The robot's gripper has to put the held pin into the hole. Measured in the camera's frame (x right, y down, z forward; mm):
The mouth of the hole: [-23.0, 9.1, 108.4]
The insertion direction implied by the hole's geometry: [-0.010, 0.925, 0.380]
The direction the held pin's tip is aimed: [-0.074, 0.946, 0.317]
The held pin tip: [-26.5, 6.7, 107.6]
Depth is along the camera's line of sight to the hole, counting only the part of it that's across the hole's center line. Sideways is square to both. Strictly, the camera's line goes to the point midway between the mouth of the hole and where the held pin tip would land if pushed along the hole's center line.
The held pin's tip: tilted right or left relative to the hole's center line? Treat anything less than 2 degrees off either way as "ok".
Left

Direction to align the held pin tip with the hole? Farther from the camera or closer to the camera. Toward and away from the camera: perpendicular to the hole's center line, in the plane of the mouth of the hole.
Closer

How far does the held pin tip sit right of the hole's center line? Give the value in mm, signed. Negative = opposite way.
-3.3

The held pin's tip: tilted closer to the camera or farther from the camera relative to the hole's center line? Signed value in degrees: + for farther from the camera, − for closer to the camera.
-3
